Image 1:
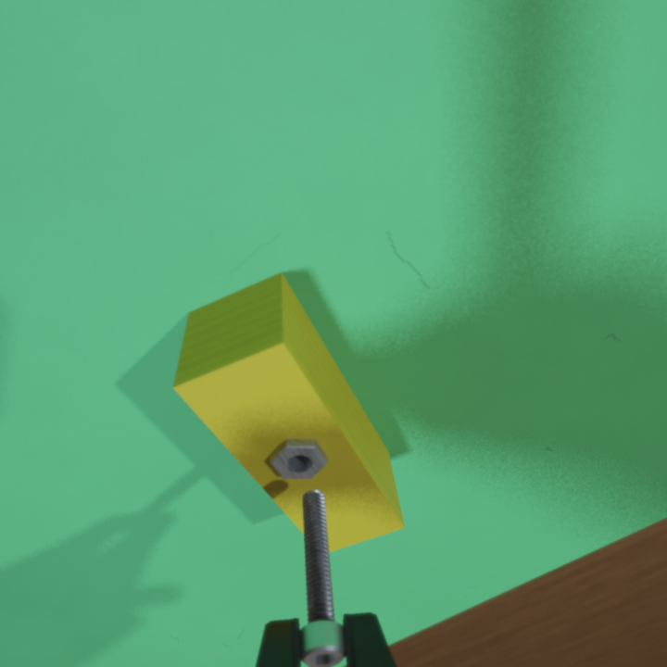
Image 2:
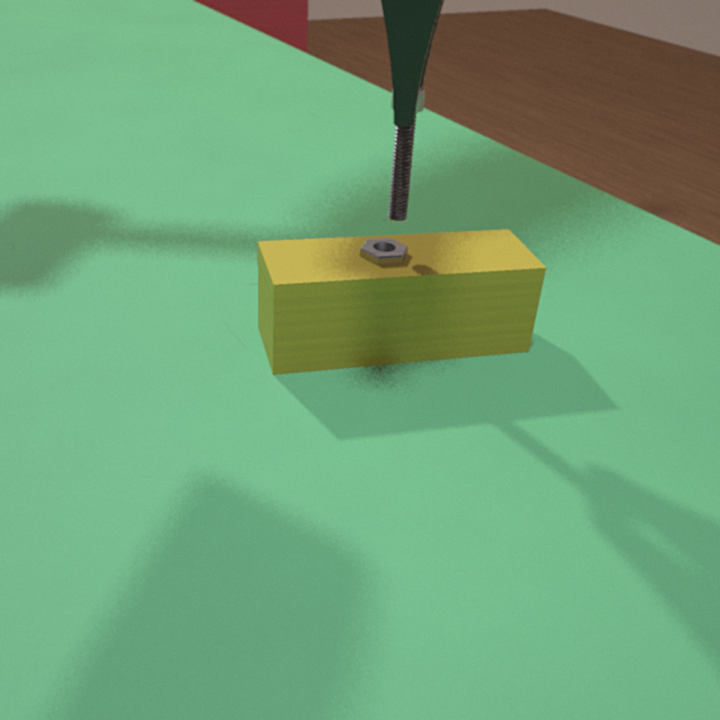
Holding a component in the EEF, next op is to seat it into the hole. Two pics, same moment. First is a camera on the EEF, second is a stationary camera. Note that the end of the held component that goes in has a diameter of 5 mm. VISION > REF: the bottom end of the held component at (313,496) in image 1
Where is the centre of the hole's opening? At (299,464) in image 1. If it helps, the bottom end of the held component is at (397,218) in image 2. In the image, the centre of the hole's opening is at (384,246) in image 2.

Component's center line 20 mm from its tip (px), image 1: (319,586)
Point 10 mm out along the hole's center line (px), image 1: (301,502)
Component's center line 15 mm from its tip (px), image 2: (402,161)
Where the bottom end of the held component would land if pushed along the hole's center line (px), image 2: (394,243)
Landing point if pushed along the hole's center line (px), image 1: (311,469)
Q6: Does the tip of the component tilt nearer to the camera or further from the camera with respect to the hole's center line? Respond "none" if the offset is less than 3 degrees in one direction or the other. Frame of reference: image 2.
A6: none
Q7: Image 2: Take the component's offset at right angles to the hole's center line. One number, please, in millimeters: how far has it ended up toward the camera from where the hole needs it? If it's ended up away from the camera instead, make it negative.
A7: -2 mm
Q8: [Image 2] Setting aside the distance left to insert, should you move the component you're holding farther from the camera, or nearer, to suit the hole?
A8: Nearer
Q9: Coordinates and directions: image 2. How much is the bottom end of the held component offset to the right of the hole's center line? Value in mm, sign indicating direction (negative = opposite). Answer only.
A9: 3
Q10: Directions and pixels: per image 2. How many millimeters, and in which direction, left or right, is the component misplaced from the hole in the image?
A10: 3 mm, right
